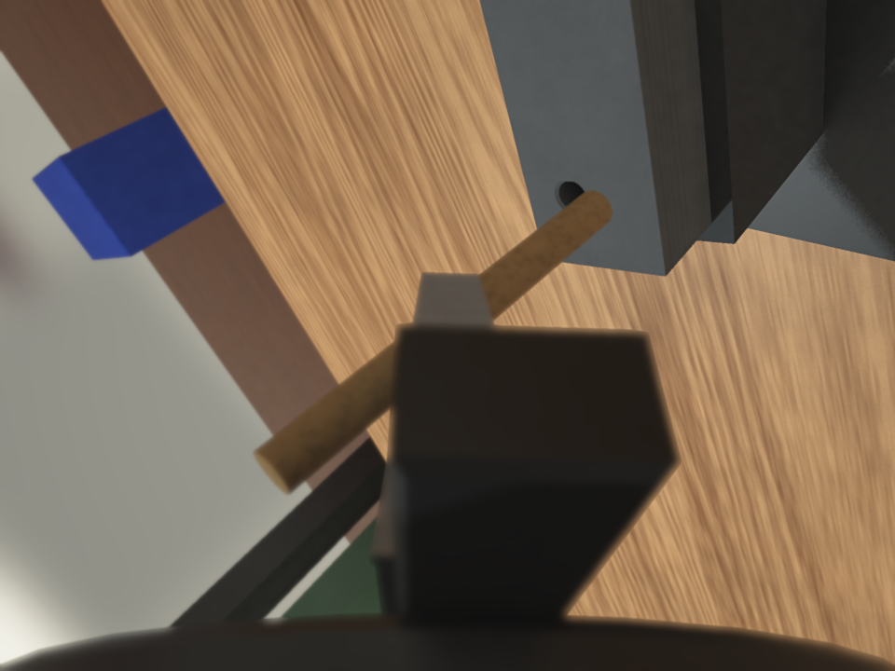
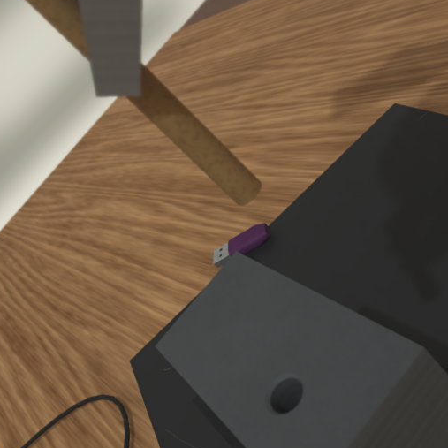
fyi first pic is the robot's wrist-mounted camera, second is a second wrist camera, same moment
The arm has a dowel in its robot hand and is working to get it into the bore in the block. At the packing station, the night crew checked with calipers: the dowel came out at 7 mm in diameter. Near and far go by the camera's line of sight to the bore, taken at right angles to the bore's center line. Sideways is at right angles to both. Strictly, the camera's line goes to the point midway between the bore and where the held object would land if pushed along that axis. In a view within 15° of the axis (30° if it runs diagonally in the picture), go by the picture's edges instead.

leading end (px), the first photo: (595, 208)
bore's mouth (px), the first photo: (570, 197)
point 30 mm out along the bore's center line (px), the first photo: (498, 260)
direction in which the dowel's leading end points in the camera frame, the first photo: [0.68, -0.56, 0.48]
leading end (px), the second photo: (248, 192)
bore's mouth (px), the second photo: (284, 393)
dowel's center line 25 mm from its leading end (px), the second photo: (170, 115)
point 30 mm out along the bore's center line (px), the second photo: (192, 307)
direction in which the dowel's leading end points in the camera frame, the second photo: [0.69, 0.64, 0.34]
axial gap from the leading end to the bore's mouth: 29 mm
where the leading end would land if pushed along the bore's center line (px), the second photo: (323, 274)
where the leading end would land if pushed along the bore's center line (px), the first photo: (669, 140)

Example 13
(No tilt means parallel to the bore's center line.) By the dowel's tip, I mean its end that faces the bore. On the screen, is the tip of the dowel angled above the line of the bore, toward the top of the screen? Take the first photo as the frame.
No

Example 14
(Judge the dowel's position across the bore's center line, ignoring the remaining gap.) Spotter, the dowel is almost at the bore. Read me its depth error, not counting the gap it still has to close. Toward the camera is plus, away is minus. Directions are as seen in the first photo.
+30 mm

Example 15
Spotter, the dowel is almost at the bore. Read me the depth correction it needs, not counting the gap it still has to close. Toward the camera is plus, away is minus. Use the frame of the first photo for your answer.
-30 mm

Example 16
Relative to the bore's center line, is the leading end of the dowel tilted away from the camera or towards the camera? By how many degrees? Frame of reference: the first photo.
1° towards
